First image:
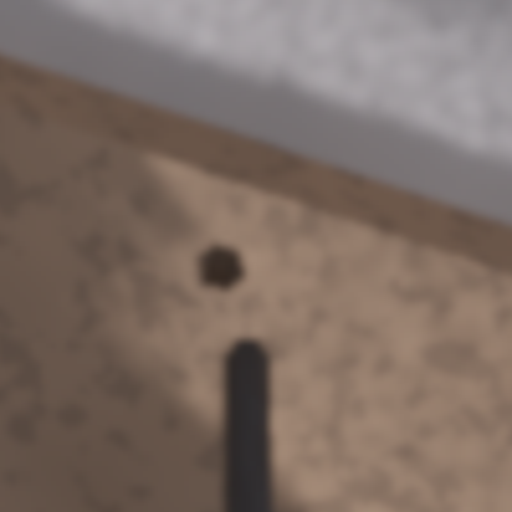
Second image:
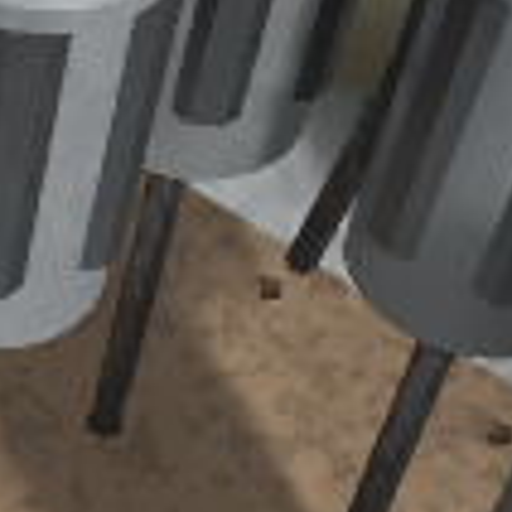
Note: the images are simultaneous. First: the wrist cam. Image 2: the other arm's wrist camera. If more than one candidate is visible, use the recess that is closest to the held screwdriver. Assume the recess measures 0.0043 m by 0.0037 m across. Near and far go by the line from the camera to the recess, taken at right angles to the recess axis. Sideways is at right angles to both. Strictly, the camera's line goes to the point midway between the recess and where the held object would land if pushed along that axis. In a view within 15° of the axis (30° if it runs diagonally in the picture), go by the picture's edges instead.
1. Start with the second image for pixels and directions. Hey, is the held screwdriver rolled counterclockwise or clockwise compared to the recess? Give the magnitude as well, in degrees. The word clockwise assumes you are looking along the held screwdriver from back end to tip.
Hard to tell from this view: probably between 0° and 30° counterclockwise. A closer look or another angle would help.

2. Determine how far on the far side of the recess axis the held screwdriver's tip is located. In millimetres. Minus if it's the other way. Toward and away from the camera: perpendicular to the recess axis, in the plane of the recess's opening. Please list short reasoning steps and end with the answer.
The second image: tip at (299, 264), recess at (265, 287)
The first image: tip at (247, 355), recess at (220, 268)
Let g be the gap along the axis, d the offset away from the second image's camera, and s the offset to the right in the second image
s ≈ 2.6 mm
In the second image it looks 3.2 mm out along the axis: 0.72 g + 0.69 d - 0.01 s = 3.2
In the first image it looks 5.6 mm out along the axis: 0.42 g - 0.84 d - 0.35 s = 5.6
Solving: g = 8.1 mm, d = -3.7 mm
=> -3.7

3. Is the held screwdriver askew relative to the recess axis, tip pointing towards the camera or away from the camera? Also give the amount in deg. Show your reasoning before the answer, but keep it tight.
If it were straight, the held screwdriver would be seen about 47° from end-on
It's seen about 46° from end-on
Its back end leans 47 - 46 = 1° towards the camera, so its tip points away from the camera
=> Away, 1°

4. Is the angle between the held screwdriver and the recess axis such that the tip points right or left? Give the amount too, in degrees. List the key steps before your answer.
Tip at (299, 264)
10 mm back along its center line: (333, 201)
If it were straight, that would be at (322, 195)
The difference has a component of 12.7 px right
At about 10.2 px/mm, that's 12.7 / 10.2 = 1.2 mm
Its back end leans asin(1.2 / 10) = 7° that way, so its tip points left
=> Left, 7°
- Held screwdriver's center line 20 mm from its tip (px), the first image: (248, 489)
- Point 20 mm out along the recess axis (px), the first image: (183, 383)
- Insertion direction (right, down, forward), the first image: [0.11, -0.43, 0.90]
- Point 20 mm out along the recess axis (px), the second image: (308, 152)
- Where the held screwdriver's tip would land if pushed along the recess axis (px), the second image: (281, 317)
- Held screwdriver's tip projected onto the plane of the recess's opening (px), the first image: (259, 310)
